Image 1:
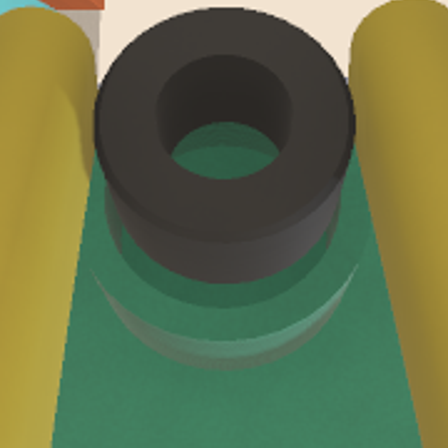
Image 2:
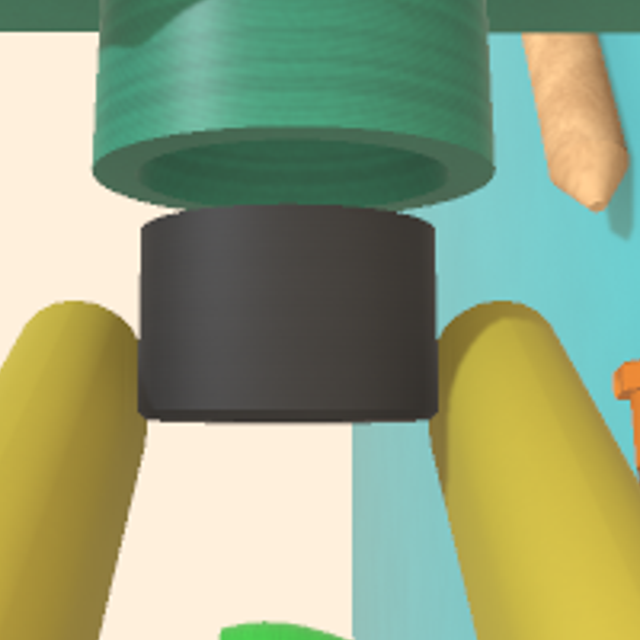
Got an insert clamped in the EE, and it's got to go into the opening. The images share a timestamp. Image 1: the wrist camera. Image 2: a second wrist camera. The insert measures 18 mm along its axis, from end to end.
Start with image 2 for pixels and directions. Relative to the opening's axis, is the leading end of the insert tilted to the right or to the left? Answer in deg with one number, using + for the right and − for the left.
0
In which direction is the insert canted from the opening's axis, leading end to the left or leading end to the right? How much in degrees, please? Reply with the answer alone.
0 deg
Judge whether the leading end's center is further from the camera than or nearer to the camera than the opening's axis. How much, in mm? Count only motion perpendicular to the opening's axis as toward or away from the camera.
Further, 0.8 mm
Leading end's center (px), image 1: (225, 175)
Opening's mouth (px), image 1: (222, 194)
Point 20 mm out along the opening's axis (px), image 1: (220, 134)
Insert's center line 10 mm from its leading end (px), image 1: (224, 144)
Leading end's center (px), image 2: (287, 233)
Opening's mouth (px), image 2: (293, 180)
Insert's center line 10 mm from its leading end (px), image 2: (287, 335)
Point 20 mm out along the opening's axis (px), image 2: (293, 385)
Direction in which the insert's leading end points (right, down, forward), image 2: [0.00, -0.95, 0.32]
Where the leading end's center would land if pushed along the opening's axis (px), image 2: (288, 181)
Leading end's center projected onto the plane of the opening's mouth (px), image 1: (226, 189)
